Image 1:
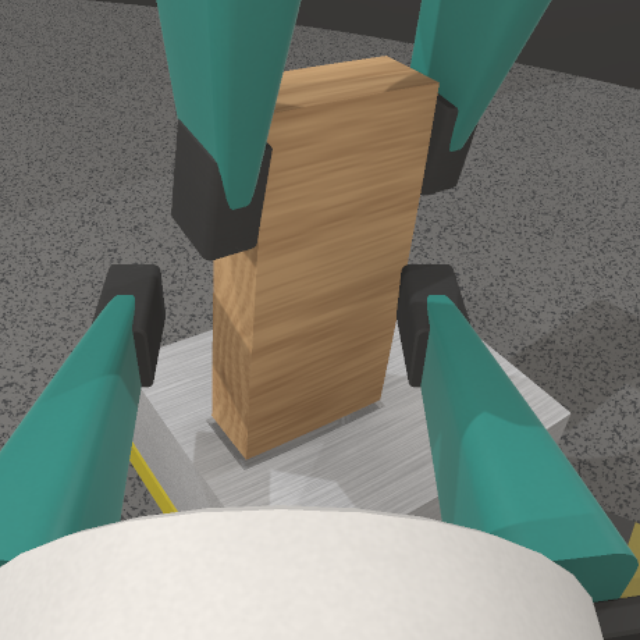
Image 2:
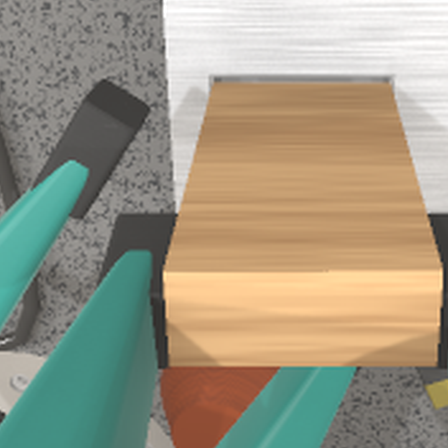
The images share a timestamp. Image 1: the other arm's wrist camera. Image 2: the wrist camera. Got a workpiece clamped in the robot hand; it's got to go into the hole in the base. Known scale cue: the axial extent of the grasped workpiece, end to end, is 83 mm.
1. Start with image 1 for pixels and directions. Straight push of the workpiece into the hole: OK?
Yes. It's lined up and straight, so guide it straight in.

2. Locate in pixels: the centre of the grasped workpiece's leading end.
(297, 408)

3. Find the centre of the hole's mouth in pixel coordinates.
(297, 413)

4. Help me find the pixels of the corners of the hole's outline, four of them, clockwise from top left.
(211, 421), (342, 367), (380, 405), (245, 466)

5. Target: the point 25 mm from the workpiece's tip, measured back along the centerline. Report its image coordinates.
(306, 329)

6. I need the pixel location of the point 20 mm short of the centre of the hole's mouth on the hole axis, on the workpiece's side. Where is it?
(304, 353)

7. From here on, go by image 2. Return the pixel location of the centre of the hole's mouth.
(301, 113)

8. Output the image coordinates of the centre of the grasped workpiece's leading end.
(301, 116)

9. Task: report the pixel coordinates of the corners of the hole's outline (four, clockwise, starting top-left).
(213, 79), (390, 79), (387, 146), (215, 146)

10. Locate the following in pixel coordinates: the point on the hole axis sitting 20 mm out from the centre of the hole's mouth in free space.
(301, 147)

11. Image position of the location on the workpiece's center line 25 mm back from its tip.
(302, 160)

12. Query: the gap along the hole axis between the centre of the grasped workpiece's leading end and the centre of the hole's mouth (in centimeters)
0.2 cm

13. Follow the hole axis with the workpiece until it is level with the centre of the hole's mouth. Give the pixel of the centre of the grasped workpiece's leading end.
(301, 113)

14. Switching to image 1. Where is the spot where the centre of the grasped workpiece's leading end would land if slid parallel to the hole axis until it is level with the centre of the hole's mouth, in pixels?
(297, 413)
